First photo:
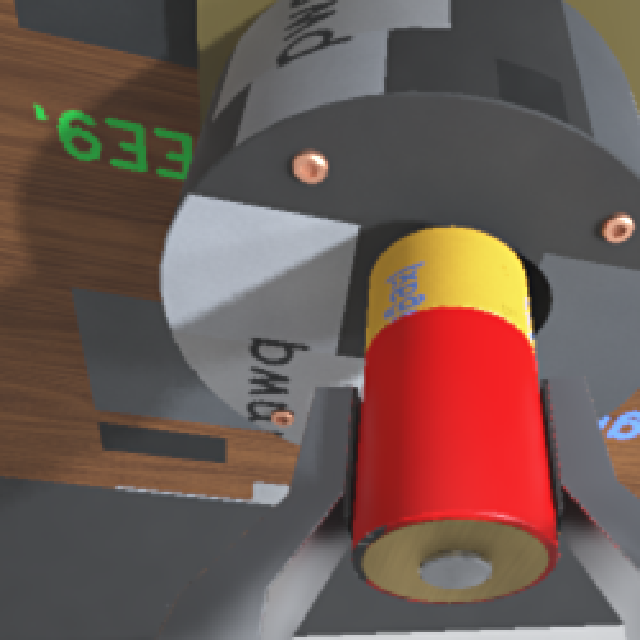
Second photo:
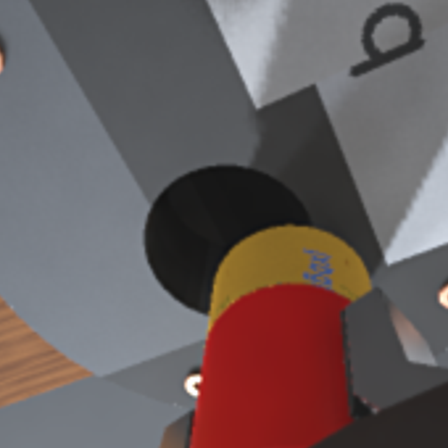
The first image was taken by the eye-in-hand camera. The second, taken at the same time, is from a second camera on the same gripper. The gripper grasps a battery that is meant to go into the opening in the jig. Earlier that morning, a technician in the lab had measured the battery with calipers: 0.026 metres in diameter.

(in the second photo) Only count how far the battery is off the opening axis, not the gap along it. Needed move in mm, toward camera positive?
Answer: 4.7 mm
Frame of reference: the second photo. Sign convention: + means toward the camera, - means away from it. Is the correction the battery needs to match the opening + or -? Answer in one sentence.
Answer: The correction is +.
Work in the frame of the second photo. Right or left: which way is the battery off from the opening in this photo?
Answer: It's off to the right.
